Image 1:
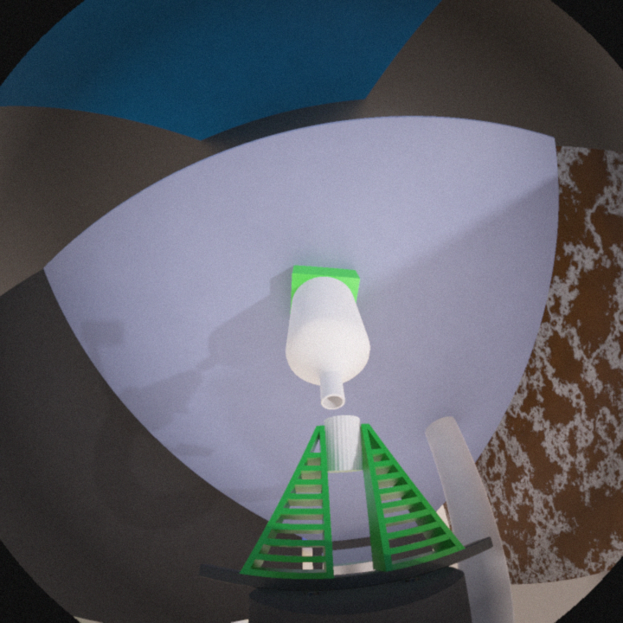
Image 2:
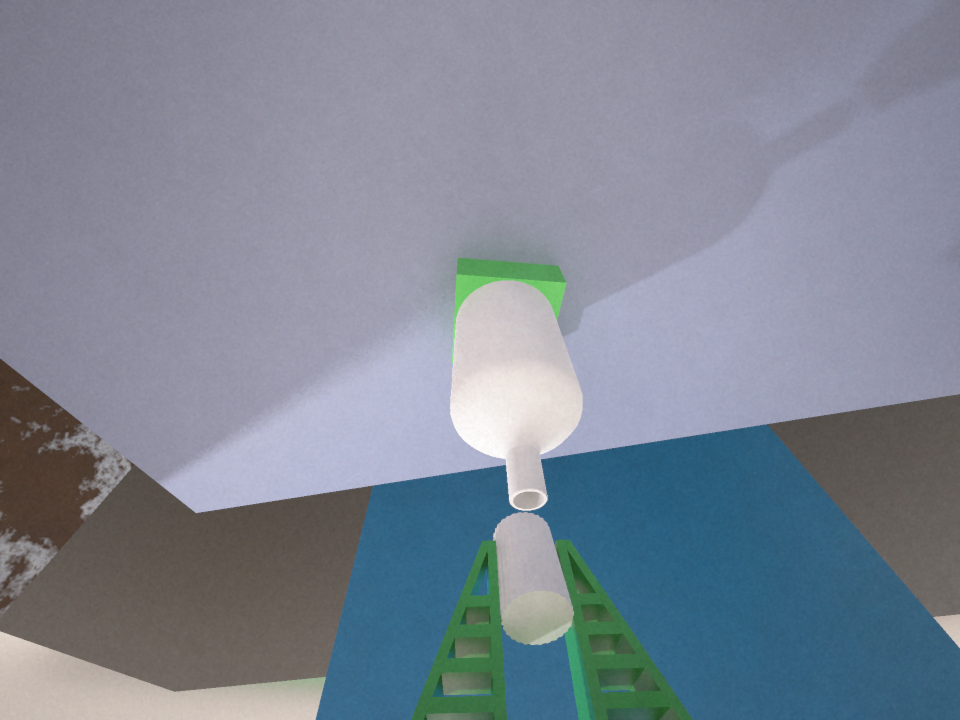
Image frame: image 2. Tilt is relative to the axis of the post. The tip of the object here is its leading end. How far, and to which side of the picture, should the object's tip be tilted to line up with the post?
3.9° to the right
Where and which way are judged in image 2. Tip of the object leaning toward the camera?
No
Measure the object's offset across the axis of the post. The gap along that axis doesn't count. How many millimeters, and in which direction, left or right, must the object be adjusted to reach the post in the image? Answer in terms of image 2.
3.6 mm, right
